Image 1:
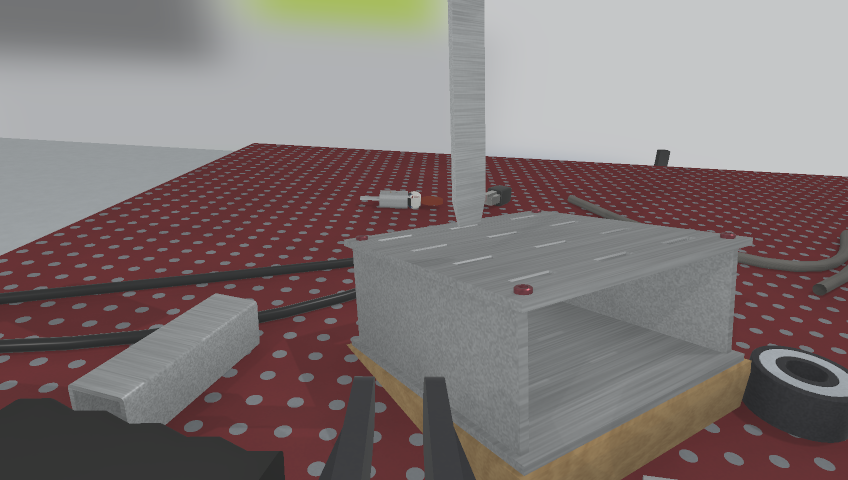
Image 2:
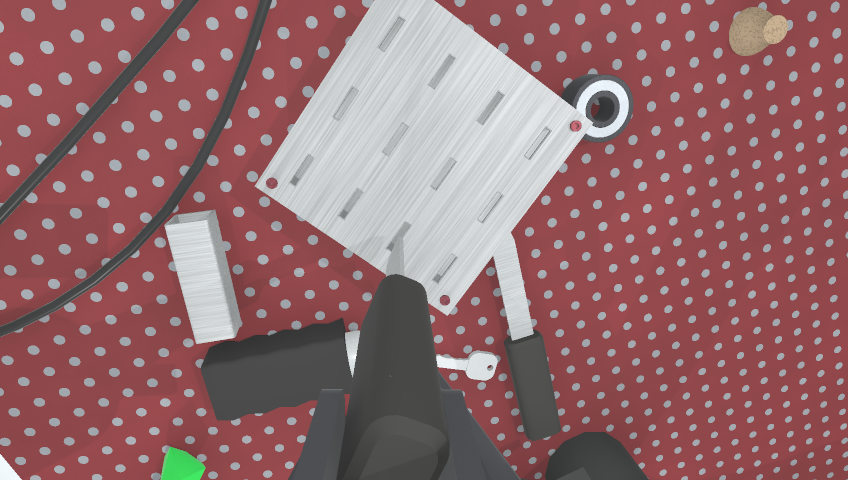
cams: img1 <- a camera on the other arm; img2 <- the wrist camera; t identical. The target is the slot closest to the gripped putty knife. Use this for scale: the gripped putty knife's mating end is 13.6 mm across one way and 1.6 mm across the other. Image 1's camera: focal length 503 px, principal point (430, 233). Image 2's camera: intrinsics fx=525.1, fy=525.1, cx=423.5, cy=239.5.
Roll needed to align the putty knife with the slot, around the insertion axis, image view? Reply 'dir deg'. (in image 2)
cw 12

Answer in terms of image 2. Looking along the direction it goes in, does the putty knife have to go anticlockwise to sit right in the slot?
No

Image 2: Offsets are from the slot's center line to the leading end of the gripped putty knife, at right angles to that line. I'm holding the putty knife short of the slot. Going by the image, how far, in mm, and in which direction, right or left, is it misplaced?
1.1 mm, left

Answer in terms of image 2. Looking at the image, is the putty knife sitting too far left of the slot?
Yes

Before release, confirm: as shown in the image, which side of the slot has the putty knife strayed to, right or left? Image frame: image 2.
Left

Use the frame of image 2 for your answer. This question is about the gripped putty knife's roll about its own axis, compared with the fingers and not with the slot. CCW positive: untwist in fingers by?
+22°

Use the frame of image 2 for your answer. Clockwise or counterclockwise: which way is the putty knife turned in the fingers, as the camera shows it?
clockwise

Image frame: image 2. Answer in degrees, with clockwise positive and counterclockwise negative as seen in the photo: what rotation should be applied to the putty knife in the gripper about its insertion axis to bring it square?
-22°

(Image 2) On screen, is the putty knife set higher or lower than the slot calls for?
lower

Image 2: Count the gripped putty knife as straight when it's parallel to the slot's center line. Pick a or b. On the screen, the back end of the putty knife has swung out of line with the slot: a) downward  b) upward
a

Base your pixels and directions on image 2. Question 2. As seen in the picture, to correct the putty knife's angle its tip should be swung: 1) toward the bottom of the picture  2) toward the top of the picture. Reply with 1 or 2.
1

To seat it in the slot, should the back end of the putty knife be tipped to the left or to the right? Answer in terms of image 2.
left

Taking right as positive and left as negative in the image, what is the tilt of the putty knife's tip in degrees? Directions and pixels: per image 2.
-2°

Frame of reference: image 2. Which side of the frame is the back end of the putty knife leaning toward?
Right
